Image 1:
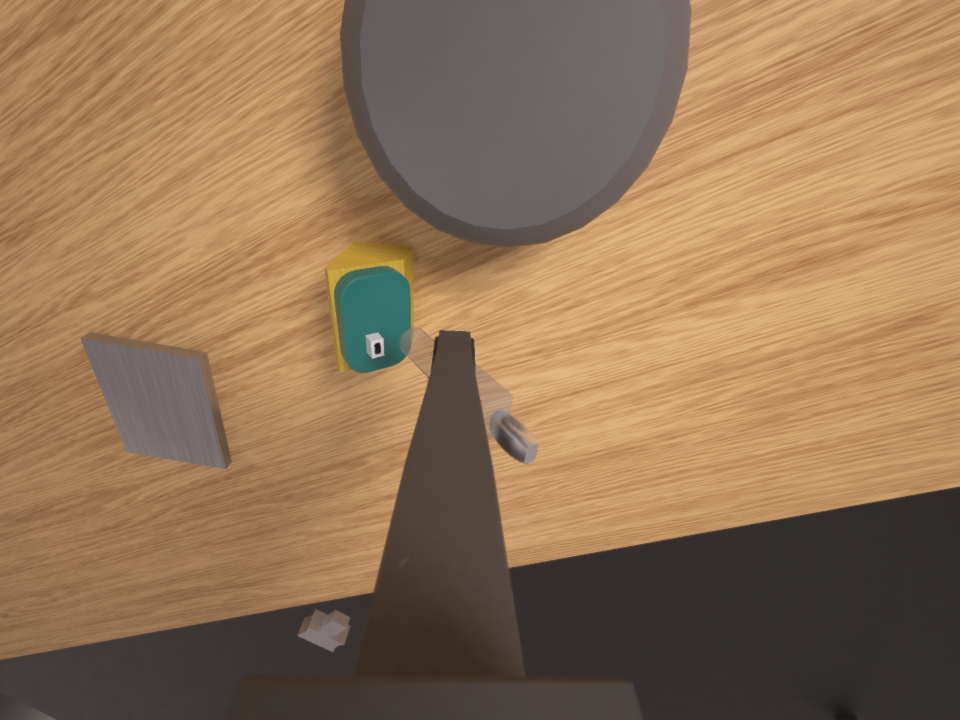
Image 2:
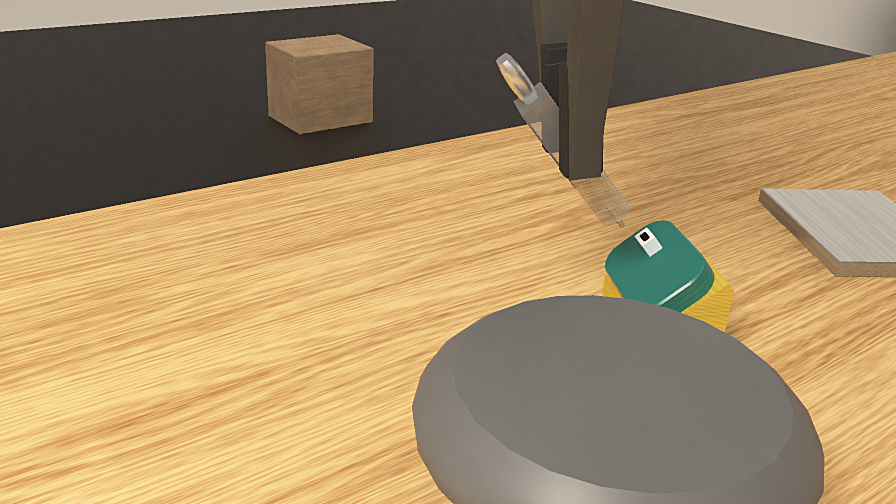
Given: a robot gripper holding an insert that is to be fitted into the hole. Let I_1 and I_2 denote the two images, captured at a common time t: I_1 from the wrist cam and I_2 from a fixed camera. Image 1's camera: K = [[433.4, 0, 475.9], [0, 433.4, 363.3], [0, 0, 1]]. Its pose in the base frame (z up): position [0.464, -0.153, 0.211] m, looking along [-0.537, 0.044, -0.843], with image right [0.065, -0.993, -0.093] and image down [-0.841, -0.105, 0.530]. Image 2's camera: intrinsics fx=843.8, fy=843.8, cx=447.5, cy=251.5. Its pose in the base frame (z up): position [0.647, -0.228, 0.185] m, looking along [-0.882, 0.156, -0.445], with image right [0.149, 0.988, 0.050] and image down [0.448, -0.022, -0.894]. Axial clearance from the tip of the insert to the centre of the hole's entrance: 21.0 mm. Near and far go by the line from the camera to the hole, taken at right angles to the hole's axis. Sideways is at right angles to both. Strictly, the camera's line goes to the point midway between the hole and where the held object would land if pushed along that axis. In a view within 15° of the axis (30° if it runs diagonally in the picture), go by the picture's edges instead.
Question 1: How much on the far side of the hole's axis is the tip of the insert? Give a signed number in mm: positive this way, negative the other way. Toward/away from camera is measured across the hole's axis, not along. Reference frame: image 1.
-10.4

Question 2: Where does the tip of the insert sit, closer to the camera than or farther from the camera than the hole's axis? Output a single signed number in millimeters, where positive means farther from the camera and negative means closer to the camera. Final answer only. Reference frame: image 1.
-10.4

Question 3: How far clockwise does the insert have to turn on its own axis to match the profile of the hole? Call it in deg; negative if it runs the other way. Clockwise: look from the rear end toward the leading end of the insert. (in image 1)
-2.7

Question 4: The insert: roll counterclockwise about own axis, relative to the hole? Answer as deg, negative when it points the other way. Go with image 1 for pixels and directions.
-2.7

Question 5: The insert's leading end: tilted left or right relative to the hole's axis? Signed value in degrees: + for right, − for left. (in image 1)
0.0
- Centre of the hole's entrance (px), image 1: [377, 348]
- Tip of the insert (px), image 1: [407, 335]
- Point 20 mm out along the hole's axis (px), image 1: [396, 369]
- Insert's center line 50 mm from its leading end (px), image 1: [475, 400]
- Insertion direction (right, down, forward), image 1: [-0.56, -0.48, 0.68]
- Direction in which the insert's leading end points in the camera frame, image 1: [-0.56, -0.48, 0.68]
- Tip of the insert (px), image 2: [621, 224]
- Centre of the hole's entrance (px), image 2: [644, 236]
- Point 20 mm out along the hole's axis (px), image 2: [619, 201]
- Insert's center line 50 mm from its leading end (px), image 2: [549, 123]
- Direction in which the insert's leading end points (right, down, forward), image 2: [0.59, 0.68, 0.44]
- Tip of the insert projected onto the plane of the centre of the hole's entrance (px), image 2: [649, 262]
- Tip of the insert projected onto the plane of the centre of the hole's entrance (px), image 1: [385, 314]
